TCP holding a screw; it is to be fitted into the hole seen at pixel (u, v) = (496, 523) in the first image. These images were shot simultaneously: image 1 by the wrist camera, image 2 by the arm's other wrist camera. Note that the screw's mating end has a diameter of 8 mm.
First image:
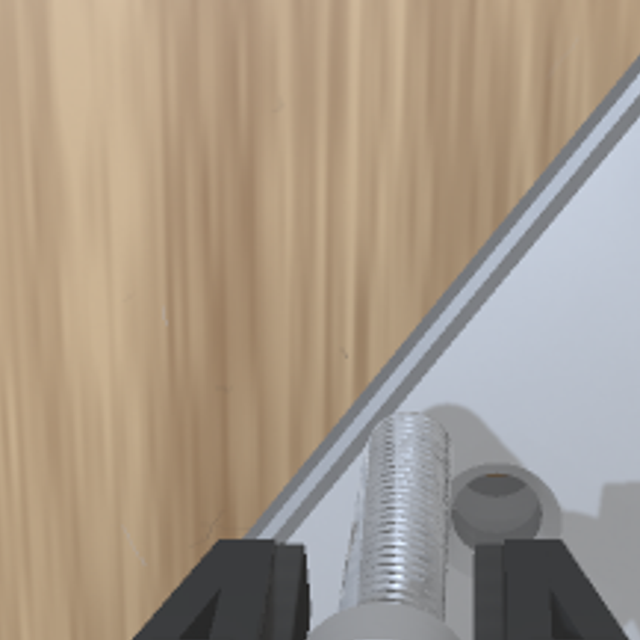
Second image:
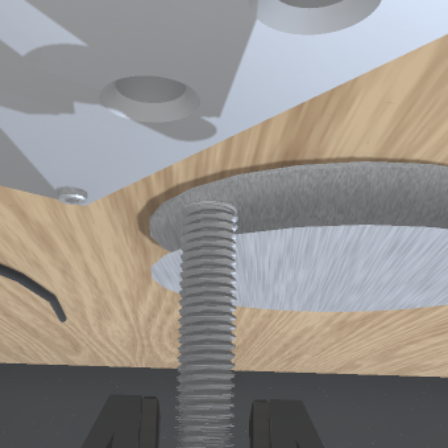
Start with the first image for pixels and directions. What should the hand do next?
Tilt the screw's tail end 2 degrees towards the camera, pivoting on its tip. Move the screw 8.6 mm right and 11.7 mm away from the camera. Then slide it straight in.

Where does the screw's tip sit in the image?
[409, 449]

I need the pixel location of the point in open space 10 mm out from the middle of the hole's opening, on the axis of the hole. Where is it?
[497, 569]

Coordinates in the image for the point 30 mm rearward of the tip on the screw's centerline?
[390, 624]

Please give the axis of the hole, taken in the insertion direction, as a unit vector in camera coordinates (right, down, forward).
[0.00, -0.31, 0.95]

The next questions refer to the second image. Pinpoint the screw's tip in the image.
[209, 209]

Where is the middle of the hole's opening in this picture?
[149, 100]

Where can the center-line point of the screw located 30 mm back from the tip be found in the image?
[204, 427]

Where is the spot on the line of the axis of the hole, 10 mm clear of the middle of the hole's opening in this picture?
[146, 174]

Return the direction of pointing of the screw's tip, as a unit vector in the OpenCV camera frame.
[0.03, -0.96, 0.26]

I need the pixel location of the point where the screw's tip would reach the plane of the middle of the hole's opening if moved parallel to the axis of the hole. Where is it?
[211, 140]

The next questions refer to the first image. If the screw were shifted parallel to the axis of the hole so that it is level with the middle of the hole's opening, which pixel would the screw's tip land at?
[414, 408]

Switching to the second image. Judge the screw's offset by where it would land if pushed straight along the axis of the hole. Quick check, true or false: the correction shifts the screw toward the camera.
True

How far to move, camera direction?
11.8 mm toward the camera.
